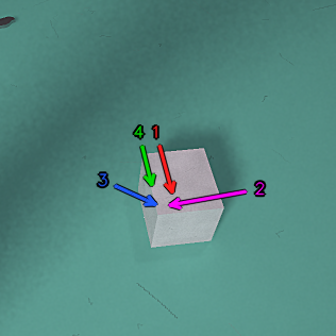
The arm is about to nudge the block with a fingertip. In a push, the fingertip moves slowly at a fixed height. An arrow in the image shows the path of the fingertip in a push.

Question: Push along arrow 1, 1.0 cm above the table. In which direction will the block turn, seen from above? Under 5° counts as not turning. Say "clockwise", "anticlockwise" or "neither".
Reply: neither

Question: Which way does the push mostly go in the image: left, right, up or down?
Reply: down

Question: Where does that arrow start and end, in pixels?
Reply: From [159, 146] to [172, 191]
